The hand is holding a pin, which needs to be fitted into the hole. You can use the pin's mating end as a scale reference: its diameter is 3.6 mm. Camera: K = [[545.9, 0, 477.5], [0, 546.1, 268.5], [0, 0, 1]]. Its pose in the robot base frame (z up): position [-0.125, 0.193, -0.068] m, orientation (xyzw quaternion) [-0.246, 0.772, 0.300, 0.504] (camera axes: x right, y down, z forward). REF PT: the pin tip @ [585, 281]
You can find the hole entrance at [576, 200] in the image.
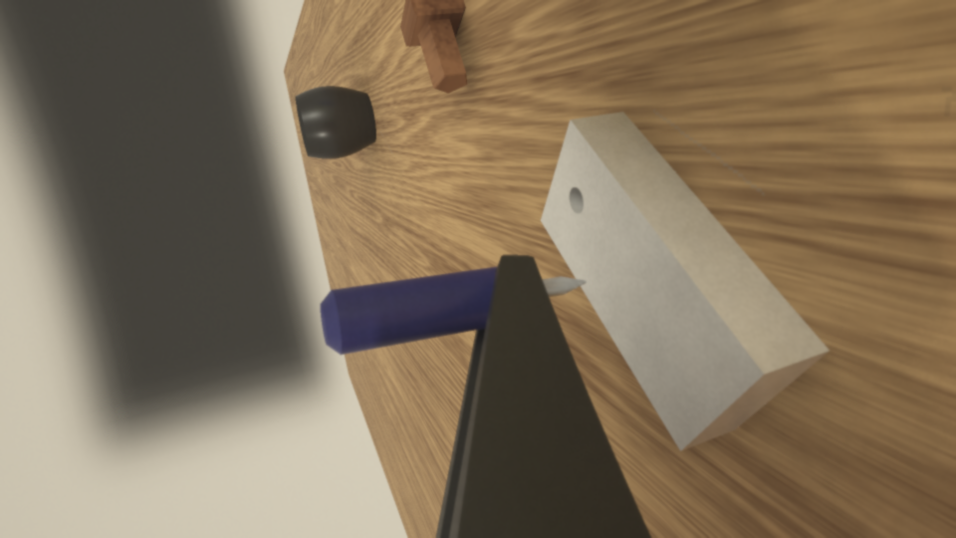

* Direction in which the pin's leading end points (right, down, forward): [0.93, -0.13, 0.36]
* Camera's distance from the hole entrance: 11.7 cm
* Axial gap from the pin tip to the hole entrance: 0.46 cm
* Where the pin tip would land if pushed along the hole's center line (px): [605, 276]
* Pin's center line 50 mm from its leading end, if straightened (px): [331, 347]
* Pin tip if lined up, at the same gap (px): [556, 204]

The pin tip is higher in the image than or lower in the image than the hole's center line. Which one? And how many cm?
Lower, 1.65 cm

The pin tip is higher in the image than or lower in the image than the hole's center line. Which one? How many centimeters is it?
Lower, 1.65 cm

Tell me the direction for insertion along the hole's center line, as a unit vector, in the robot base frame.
[0.00, 0.00, -1.00]

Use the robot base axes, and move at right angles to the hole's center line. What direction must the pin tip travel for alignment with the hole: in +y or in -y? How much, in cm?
-y, 0.76 cm

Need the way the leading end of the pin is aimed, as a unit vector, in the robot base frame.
[-0.03, 0.09, -1.00]

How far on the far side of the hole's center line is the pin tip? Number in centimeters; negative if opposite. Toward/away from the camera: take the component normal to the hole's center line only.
-0.47

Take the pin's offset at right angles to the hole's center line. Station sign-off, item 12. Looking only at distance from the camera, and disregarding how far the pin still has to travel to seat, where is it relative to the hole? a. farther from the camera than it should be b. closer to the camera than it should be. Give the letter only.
b

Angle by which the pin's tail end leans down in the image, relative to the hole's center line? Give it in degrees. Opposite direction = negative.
-4.7

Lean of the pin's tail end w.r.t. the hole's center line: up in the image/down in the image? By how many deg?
Up, 4.7 degrees

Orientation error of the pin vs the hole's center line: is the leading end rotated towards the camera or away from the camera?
Away

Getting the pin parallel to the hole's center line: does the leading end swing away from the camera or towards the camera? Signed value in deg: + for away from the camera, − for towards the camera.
-2.6
